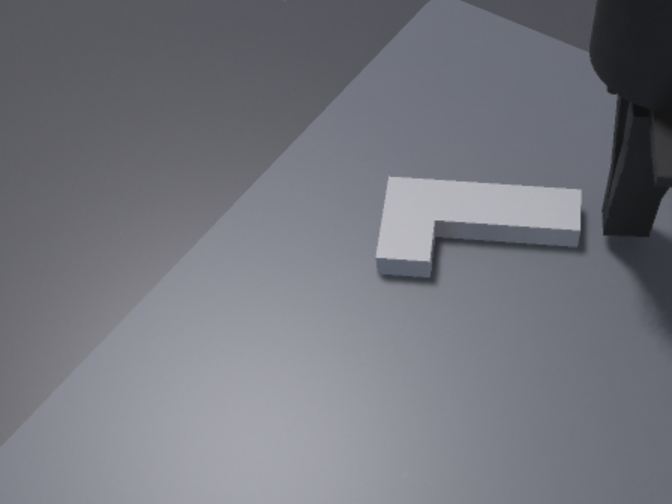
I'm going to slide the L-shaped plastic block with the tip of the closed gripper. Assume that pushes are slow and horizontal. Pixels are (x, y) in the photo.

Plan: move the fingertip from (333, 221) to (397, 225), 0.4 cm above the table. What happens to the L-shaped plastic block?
It slides along with almost no turn.
